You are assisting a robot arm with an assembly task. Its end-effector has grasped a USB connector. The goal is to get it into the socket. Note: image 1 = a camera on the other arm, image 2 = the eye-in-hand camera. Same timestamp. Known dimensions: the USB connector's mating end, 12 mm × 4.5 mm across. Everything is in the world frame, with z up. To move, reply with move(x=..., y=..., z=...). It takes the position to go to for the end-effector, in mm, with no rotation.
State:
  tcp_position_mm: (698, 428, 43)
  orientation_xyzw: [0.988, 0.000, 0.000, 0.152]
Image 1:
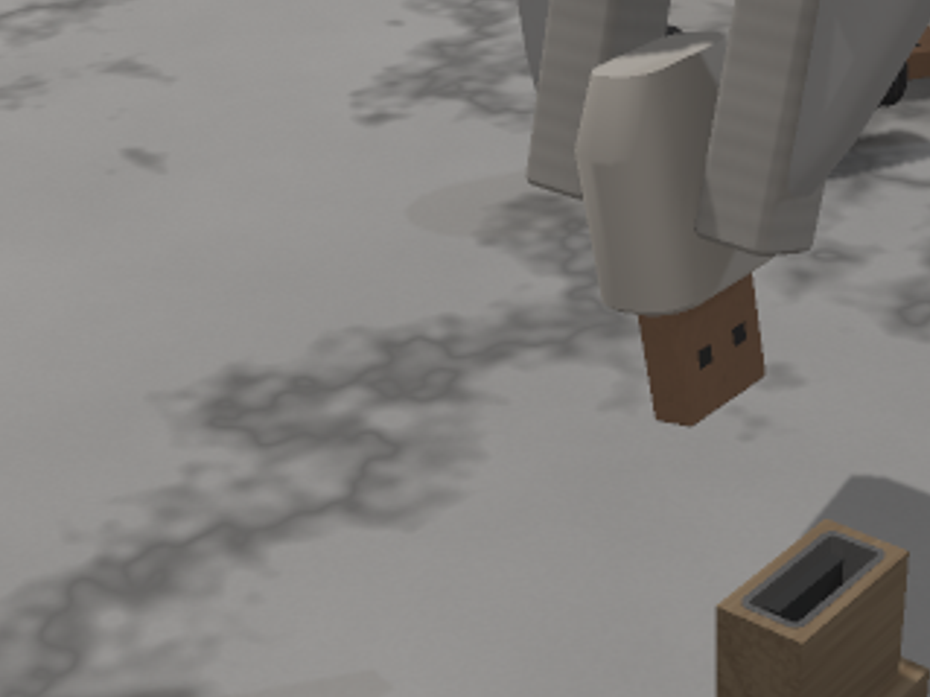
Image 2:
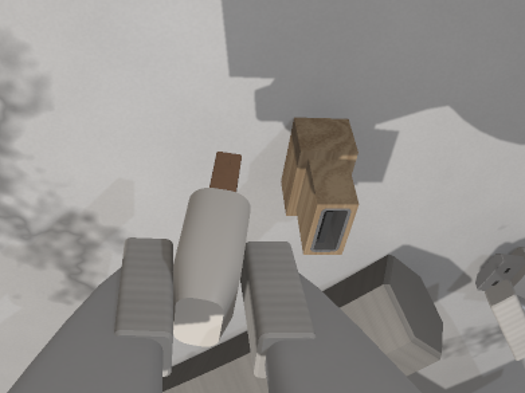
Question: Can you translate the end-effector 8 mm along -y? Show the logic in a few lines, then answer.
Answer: Now at (698, 428, 43)
Move by (0, -8, 0)
x: 698 + 0 = 698
y: 428 - 8 = 420
z: 43 + 0 = 43
So: move(x=698, y=420, z=43)
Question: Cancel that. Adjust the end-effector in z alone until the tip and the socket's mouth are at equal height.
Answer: move(x=698, y=428, z=42)
